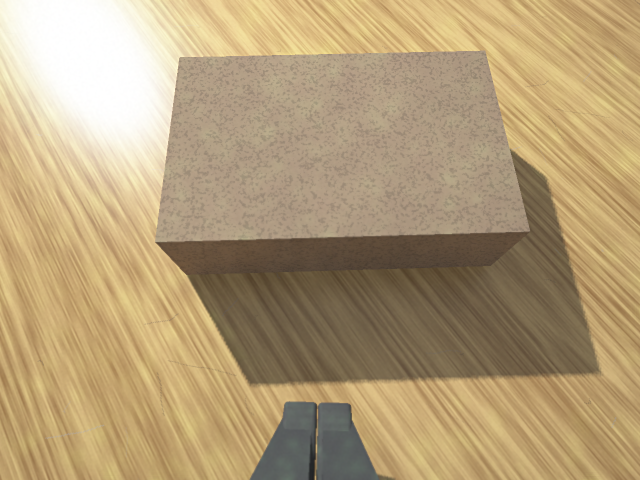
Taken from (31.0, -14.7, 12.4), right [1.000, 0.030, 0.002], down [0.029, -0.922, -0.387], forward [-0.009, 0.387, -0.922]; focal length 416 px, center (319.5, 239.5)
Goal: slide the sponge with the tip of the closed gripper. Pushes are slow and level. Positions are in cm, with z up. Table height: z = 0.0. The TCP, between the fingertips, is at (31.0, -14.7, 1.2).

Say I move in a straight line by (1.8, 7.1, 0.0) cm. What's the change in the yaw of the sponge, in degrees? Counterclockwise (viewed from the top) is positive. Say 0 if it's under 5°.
14

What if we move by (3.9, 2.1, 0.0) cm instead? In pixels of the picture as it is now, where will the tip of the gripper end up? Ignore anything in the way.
(465, 336)

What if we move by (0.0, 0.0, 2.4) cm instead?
(317, 414)

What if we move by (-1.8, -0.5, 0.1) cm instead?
(241, 434)

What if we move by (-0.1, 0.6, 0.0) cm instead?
(314, 390)

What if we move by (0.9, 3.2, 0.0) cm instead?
(354, 293)
